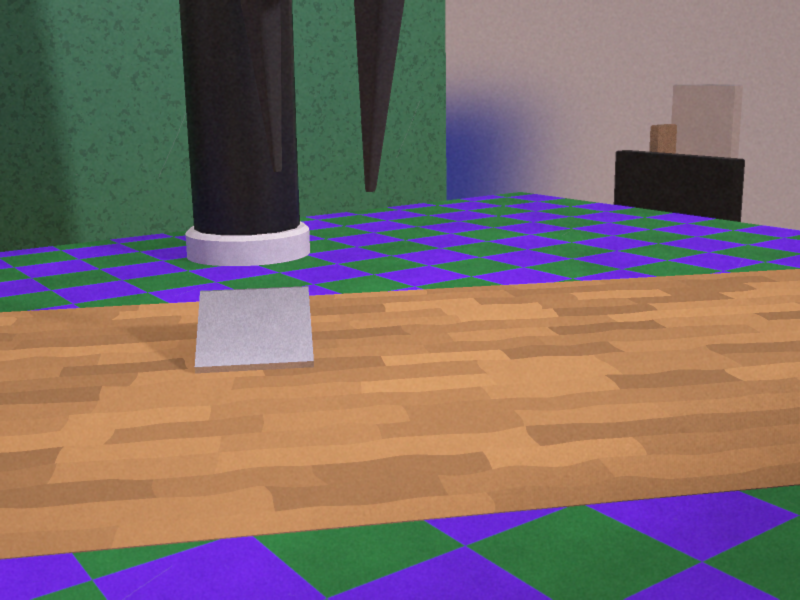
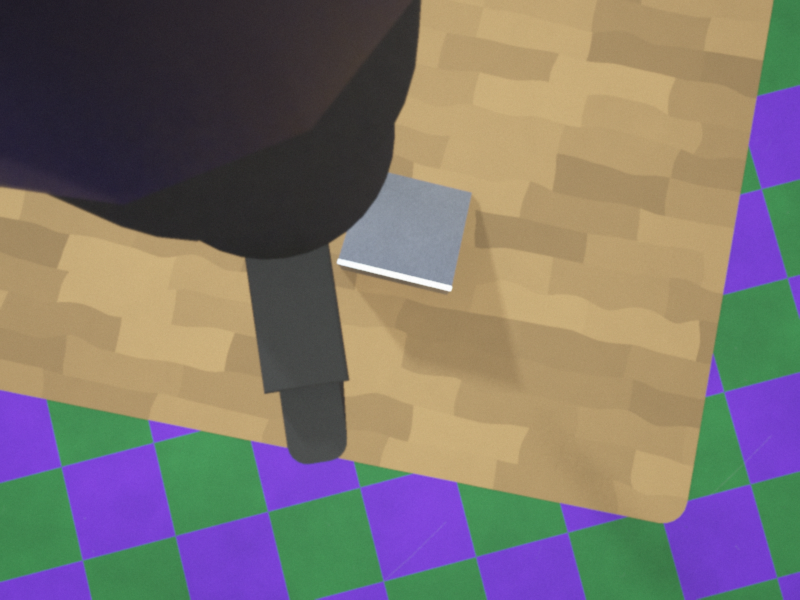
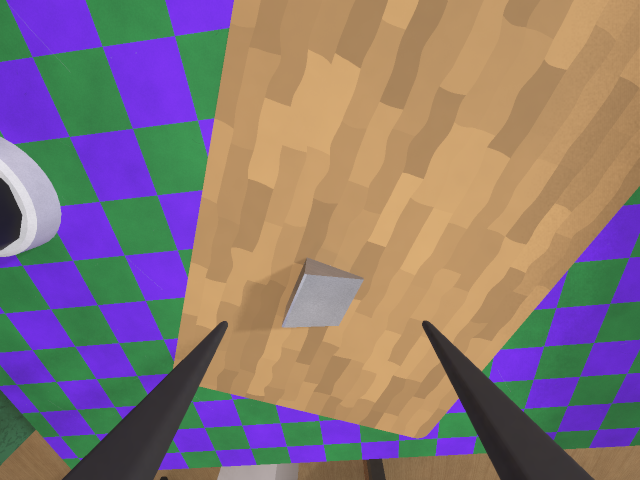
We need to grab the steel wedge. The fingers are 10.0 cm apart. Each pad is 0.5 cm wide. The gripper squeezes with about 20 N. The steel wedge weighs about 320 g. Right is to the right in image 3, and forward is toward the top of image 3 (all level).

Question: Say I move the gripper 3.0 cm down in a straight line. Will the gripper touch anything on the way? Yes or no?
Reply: No
